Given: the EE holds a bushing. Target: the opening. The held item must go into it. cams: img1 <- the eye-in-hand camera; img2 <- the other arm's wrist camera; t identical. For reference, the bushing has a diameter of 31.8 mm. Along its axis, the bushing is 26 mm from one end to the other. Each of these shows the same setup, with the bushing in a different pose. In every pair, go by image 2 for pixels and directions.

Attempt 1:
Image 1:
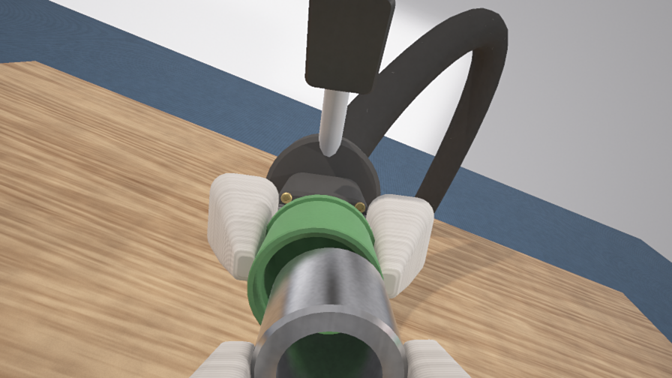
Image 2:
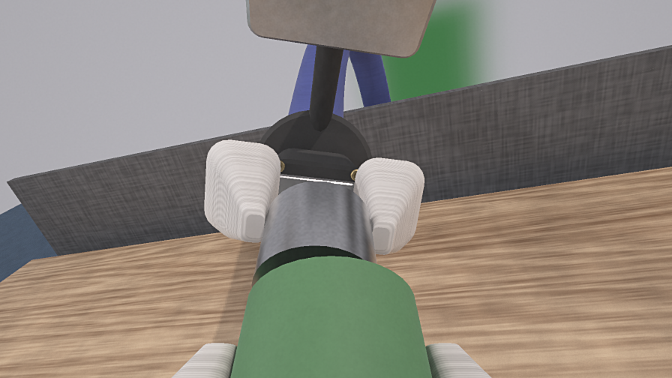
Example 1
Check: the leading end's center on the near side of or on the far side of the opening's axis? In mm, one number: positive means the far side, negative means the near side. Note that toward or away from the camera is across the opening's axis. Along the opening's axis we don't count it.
-0.3
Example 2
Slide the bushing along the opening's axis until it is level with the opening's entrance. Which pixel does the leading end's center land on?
[315, 308]
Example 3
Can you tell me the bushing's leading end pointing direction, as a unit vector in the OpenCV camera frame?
[0.01, 0.59, -0.80]

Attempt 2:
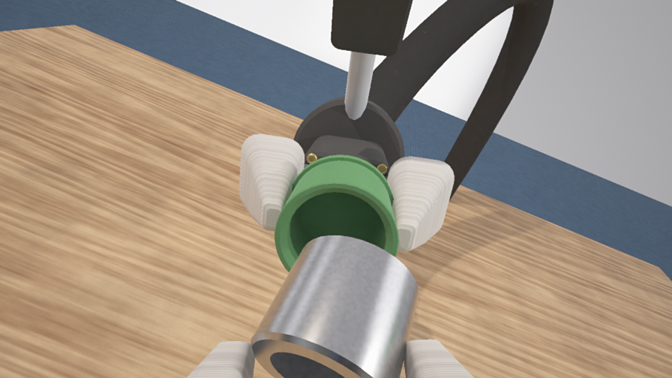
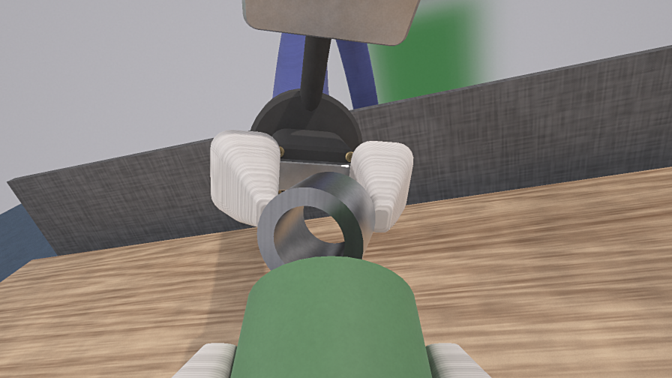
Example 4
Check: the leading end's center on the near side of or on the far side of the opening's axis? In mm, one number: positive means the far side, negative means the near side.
-0.7
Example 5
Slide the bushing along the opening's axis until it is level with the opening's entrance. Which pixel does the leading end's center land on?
[303, 307]
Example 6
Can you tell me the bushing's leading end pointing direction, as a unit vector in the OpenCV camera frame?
[-0.25, 0.23, -0.94]

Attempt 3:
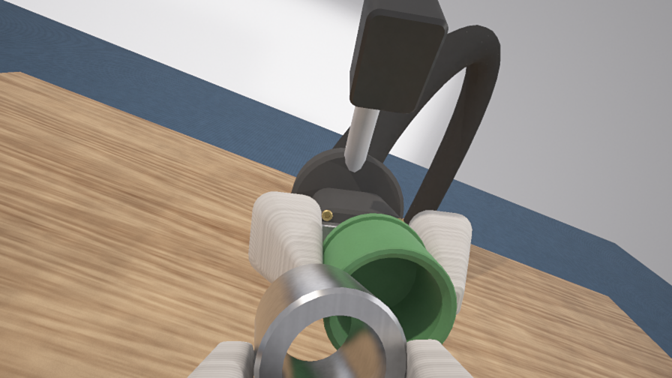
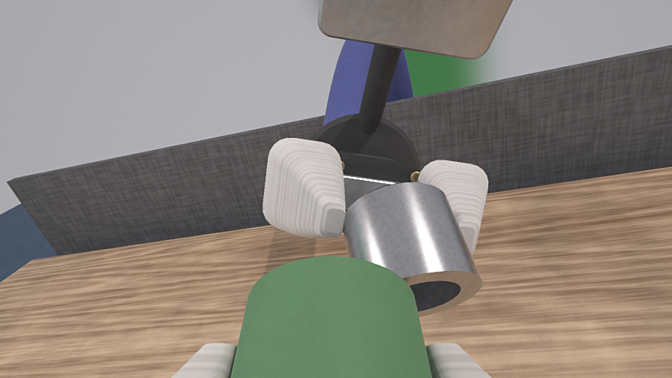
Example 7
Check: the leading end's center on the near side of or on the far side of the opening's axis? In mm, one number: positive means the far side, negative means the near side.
5.7
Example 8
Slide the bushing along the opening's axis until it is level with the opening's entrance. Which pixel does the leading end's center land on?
[422, 315]
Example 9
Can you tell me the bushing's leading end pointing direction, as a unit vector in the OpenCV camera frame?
[0.13, 0.78, -0.61]

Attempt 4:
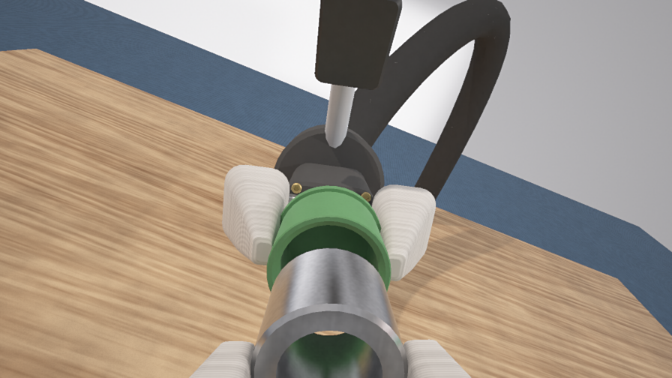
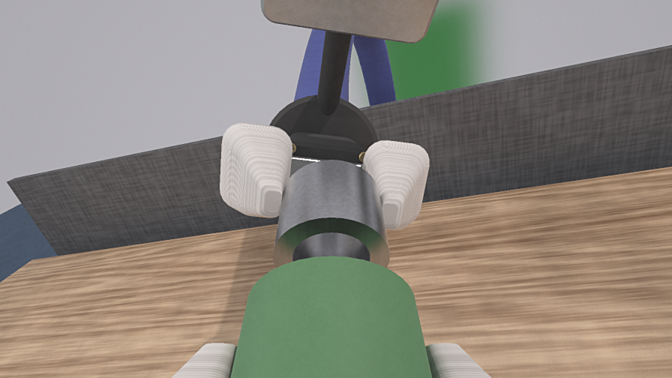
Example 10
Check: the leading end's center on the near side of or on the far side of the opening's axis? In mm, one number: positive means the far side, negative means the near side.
0.0
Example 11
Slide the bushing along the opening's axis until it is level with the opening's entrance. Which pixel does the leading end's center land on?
[331, 309]
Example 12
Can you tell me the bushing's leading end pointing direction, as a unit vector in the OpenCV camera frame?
[0.00, 0.63, -0.77]

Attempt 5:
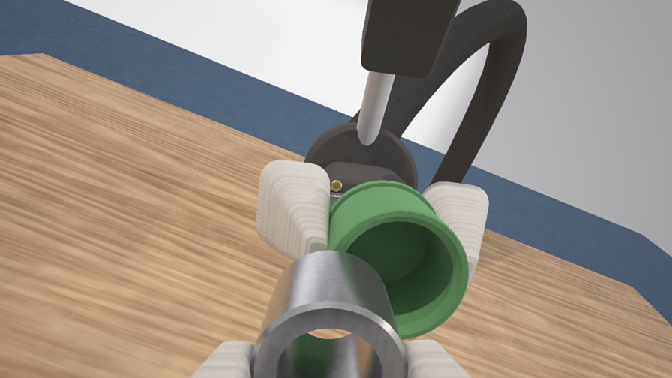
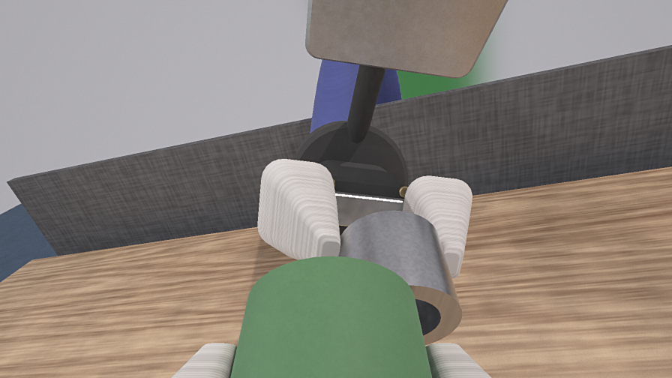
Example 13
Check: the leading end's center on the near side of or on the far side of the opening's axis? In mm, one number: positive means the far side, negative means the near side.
10.9
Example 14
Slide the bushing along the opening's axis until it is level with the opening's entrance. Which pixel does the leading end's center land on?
[400, 329]
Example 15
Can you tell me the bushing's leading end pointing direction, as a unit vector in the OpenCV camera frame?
[-0.01, 0.64, -0.76]
